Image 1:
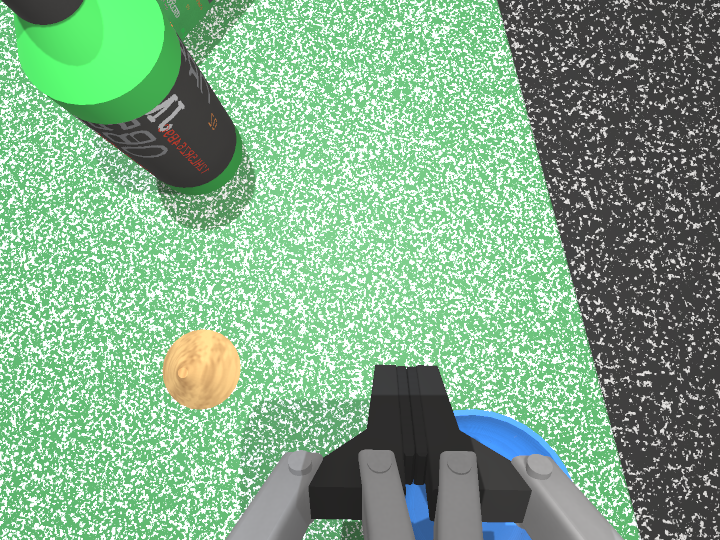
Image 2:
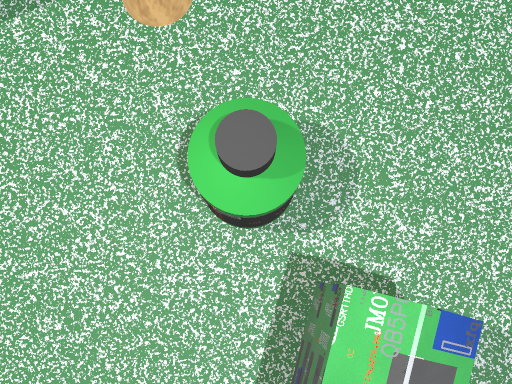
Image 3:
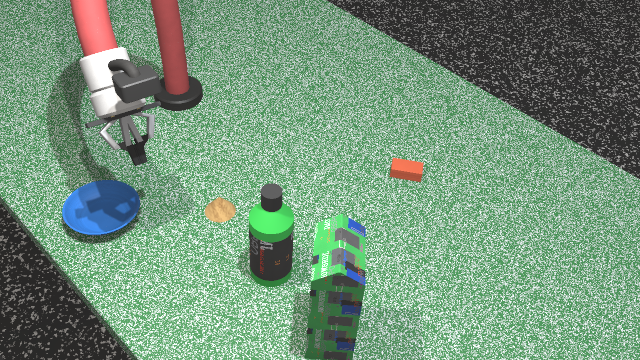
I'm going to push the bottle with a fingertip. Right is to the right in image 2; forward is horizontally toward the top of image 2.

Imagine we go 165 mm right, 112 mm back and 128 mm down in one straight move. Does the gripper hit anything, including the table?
Yes
